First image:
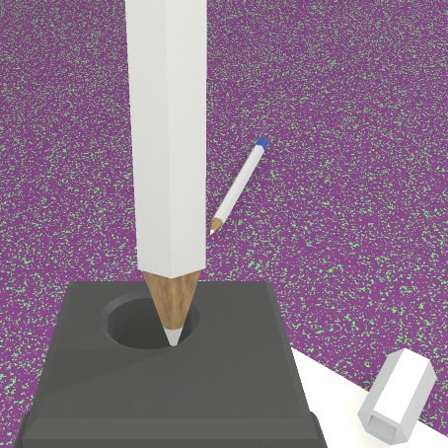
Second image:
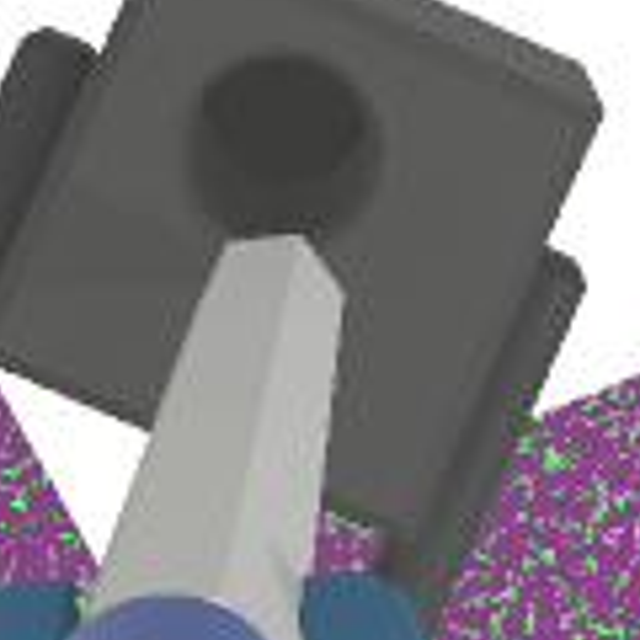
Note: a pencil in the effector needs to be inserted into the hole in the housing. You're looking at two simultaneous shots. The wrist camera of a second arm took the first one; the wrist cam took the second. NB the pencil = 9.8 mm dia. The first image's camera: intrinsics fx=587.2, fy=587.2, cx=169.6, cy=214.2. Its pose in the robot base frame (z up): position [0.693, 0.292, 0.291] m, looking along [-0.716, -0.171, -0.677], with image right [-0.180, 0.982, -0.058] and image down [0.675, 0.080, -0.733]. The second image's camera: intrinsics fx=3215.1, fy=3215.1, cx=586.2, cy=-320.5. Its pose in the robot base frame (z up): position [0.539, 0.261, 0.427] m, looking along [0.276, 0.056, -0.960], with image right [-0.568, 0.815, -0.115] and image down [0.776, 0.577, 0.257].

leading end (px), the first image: (173, 343)
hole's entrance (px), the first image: (150, 317)
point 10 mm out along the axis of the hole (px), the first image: (149, 259)
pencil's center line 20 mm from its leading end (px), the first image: (170, 211)
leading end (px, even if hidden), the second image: (278, 270)
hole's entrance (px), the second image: (276, 152)
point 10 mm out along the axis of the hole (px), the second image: (271, 175)
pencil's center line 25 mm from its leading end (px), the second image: (262, 333)
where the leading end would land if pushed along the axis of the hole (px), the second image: (278, 267)
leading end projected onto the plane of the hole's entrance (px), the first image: (173, 348)
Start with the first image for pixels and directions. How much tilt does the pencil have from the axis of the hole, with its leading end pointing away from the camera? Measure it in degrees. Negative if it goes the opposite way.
-1
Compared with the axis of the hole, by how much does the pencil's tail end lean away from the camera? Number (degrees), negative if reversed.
+1
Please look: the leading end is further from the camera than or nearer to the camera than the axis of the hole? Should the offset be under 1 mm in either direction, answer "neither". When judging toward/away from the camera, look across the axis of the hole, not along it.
nearer
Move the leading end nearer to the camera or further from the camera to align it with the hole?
further
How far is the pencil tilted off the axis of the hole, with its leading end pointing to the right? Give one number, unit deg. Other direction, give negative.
+1
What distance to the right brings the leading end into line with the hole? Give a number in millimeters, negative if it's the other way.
-3.3
